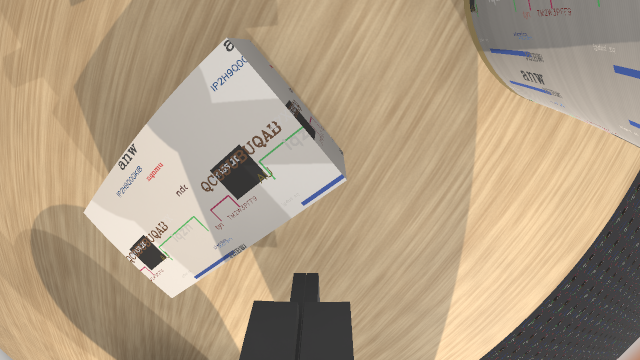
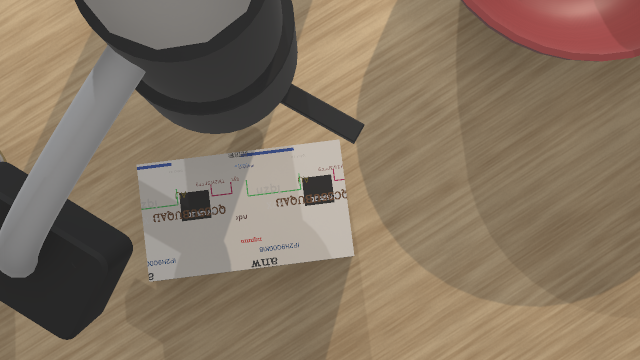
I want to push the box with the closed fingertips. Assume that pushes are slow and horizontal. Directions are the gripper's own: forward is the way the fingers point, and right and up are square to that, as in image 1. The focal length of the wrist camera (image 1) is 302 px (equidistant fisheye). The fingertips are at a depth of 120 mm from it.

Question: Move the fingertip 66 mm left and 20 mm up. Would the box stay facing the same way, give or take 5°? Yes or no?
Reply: No

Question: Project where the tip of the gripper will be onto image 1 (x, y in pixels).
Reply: [154, 249]

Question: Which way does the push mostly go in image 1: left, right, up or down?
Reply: left

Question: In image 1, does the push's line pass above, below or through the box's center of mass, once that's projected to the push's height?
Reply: Below it
